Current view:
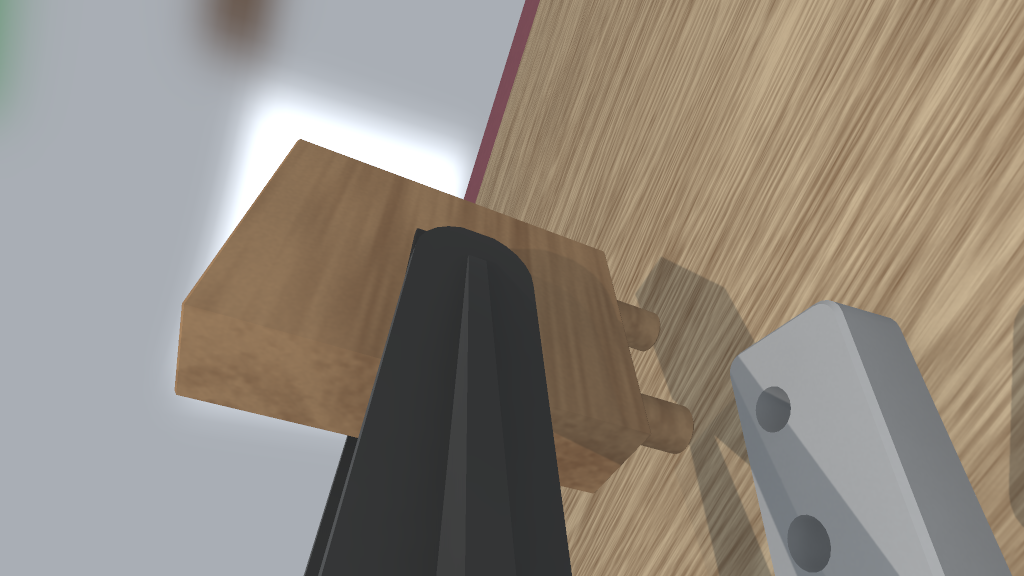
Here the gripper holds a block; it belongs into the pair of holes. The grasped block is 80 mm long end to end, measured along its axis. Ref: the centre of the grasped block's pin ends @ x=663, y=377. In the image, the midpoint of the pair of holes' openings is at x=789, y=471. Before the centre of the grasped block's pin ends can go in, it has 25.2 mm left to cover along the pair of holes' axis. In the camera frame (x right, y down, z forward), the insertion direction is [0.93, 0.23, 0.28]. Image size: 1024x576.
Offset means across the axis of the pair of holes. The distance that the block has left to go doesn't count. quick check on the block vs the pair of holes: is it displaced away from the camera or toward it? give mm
away from the camera, 8 mm

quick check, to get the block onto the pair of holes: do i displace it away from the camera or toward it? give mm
toward the camera, 8 mm

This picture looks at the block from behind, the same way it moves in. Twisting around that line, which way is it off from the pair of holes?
Counterclockwise.

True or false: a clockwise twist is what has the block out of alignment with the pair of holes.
False
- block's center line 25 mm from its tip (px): x=551, y=341
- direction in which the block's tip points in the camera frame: [0.92, 0.31, 0.26]
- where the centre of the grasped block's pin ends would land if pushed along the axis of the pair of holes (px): x=765, y=399
